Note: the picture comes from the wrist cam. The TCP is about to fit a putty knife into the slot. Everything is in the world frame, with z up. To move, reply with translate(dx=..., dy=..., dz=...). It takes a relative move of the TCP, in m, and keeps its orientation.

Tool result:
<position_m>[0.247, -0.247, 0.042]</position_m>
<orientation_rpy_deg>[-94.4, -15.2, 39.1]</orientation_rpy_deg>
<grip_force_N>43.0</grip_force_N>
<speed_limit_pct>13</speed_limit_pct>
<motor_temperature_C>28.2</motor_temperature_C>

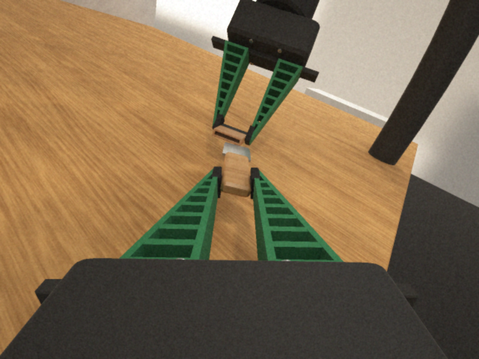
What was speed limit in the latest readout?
13%

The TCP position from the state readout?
[0.247, -0.247, 0.042]
